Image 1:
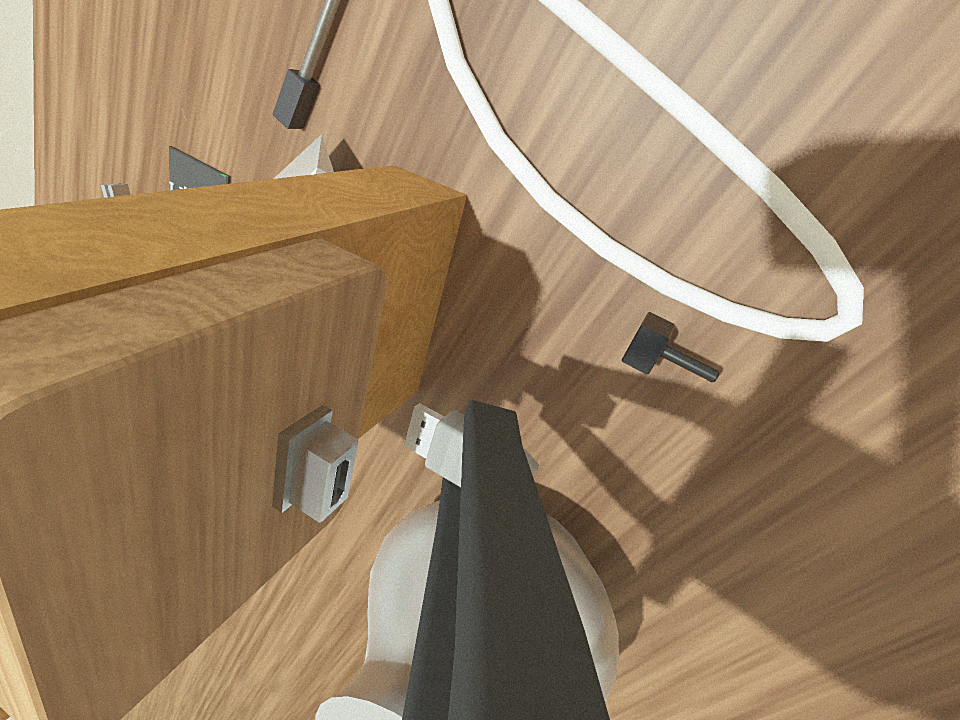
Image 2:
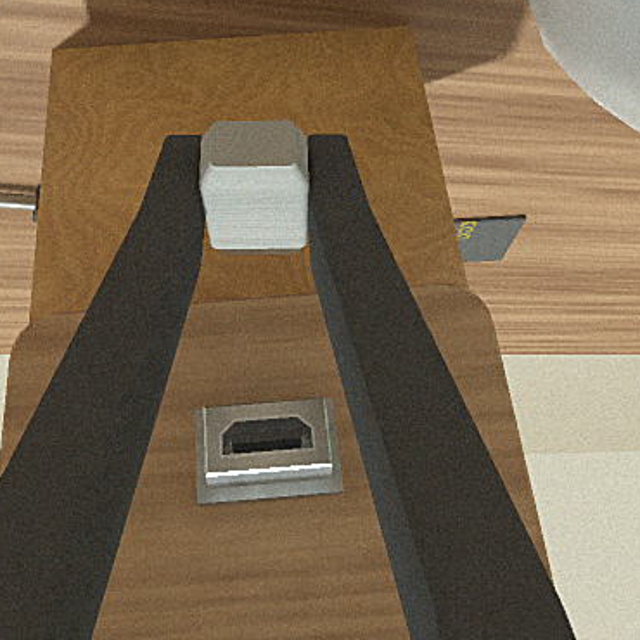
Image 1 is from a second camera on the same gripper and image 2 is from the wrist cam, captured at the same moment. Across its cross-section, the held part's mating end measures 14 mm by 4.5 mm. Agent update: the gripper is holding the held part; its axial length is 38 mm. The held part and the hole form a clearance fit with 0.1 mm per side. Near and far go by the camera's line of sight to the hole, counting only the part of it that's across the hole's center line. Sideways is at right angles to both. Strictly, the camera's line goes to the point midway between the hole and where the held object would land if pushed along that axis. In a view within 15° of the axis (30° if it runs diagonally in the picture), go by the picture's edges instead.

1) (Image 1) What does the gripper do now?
Turn the held part 4 degrees anticlockwise, as seen from its back end. Move the held part 2.2 cm toward the bottom of the picture and 2.3 cm nearer to the camera. Then push it straight in.
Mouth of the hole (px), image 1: (340, 482)
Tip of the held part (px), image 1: (412, 423)
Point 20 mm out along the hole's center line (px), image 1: (409, 525)
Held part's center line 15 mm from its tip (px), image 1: (456, 447)
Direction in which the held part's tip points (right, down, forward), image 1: [-0.86, -0.42, 0.29]
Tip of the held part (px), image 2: (260, 242)
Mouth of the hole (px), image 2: (266, 435)
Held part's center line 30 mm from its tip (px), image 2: (254, 167)
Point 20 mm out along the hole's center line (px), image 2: (265, 401)
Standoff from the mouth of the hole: 0.0 cm
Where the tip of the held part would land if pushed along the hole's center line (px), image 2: (260, 243)
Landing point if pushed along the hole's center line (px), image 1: (411, 422)
